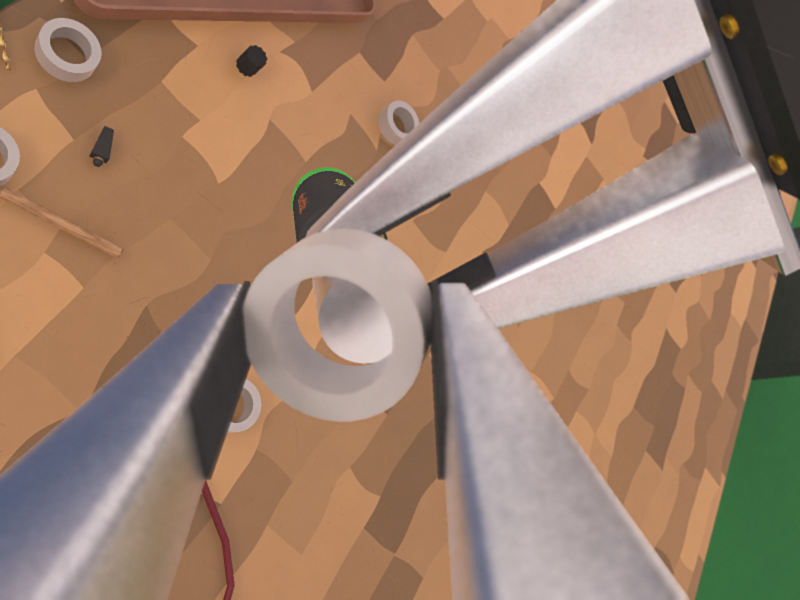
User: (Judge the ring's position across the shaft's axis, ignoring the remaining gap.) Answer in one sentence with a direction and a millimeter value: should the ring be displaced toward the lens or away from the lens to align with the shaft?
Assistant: It should be displaced 9 mm away from the lens.
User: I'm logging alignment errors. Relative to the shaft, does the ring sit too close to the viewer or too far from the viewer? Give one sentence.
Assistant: It sits too close to the viewer.
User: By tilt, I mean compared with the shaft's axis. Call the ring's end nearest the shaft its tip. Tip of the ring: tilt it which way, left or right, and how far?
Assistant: 20° to the left
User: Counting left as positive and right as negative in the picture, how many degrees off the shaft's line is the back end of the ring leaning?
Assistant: 20°
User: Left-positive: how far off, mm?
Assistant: 4 mm
